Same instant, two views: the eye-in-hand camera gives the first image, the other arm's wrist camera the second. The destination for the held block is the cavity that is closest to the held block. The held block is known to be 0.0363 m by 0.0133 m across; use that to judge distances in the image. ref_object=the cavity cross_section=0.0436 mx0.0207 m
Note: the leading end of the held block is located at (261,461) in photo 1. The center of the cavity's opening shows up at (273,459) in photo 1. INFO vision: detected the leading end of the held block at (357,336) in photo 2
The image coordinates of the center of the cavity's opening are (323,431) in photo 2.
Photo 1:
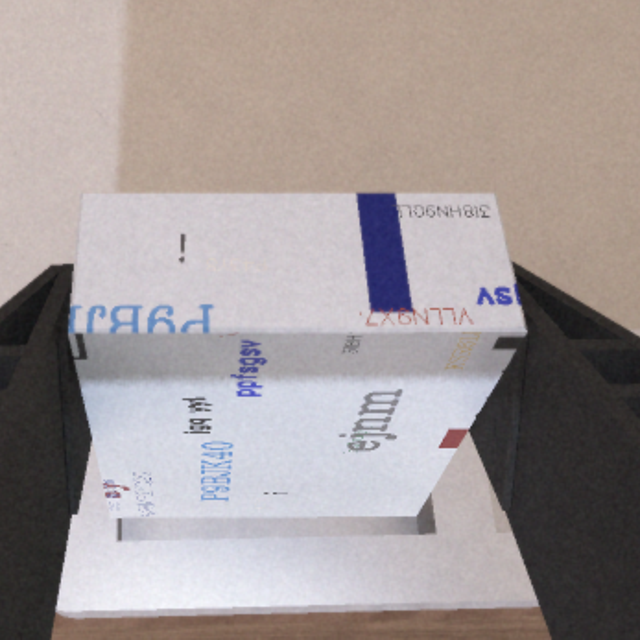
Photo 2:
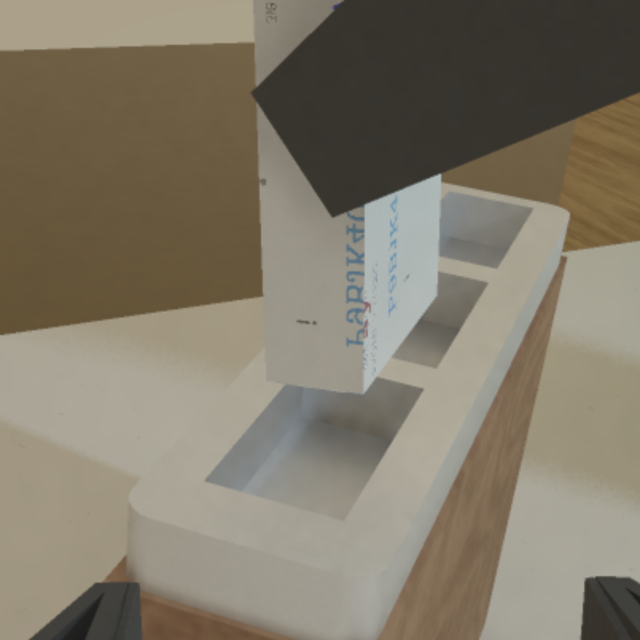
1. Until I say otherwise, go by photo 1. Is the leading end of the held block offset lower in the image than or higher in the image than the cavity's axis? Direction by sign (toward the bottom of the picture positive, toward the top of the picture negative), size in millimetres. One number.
+4.1

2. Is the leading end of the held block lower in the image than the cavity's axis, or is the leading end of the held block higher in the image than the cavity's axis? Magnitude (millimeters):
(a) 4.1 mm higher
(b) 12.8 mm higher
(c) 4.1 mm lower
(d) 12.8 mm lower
c

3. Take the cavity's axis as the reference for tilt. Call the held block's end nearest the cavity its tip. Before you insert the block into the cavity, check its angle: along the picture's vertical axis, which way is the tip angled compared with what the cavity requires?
Down

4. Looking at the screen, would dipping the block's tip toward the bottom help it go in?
No

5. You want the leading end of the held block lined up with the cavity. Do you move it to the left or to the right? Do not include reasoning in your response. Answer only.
Right

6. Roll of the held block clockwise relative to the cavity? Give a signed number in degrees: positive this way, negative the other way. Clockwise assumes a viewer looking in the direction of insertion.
+1
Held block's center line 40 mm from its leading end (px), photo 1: (285,309)
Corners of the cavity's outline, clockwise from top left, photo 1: (119,389), (416,384), (436,534), (116,541)
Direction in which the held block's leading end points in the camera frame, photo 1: [-0.01, 0.60, 0.80]
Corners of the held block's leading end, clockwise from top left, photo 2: (353,287), (436,297), (363,396), (266,382)
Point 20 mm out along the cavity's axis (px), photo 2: (338,310)
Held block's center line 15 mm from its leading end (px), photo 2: (358,234)
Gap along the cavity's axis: 18.1 mm
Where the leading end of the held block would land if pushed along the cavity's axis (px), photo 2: (342,446)
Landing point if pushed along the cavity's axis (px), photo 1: (252,490)
